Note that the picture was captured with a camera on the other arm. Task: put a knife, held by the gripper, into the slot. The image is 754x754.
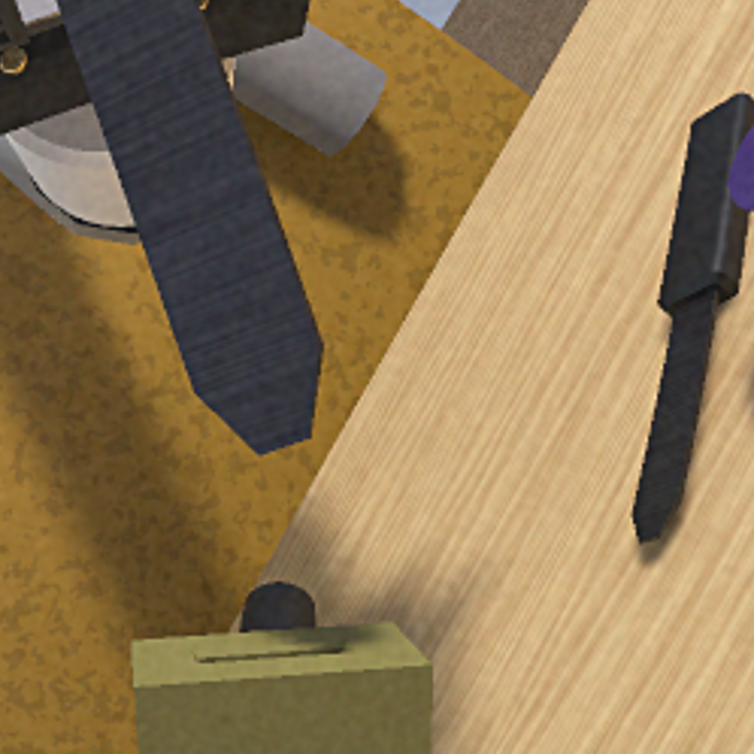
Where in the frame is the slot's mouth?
(273, 651)

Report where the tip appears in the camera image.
(284, 447)

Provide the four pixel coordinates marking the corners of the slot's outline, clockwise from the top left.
(198, 652), (343, 642), (349, 651), (200, 661)

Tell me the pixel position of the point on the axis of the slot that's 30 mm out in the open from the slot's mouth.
(262, 365)

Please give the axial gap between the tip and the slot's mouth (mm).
22 mm

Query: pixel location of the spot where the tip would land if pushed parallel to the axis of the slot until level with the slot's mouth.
(292, 669)

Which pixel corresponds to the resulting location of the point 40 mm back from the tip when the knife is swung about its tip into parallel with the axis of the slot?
(268, 37)

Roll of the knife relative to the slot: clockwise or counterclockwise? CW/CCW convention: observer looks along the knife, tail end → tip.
Clockwise

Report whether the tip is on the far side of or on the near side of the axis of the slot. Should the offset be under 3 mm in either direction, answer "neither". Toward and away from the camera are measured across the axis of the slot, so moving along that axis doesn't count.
Near side

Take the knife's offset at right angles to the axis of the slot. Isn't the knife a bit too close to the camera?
Yes

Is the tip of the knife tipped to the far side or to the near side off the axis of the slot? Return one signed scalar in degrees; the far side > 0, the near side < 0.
-6

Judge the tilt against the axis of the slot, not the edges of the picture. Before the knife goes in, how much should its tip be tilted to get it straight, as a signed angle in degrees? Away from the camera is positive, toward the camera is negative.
+6°

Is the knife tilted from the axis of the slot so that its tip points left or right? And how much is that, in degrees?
Right, 17 deg

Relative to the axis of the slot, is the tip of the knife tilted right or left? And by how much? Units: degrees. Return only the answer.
Right, 17 deg

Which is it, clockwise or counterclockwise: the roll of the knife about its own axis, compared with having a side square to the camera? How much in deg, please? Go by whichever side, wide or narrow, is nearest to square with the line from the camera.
Clockwise, 22 deg

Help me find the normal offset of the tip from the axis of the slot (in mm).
7 mm
